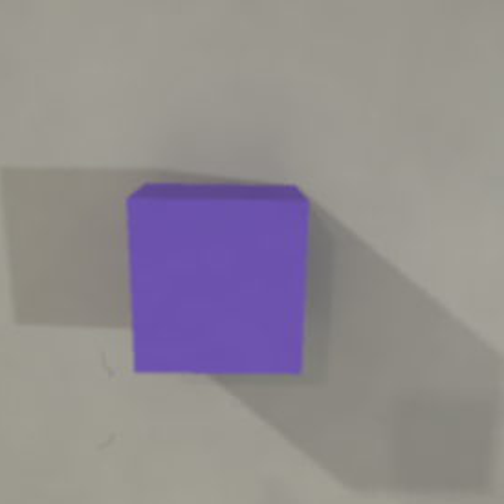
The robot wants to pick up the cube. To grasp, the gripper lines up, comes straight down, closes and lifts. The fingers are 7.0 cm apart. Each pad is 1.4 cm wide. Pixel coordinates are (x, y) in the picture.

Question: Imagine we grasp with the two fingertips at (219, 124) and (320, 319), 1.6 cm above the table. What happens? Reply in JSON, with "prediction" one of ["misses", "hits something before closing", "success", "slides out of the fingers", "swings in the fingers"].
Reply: {"prediction": "hits something before closing"}
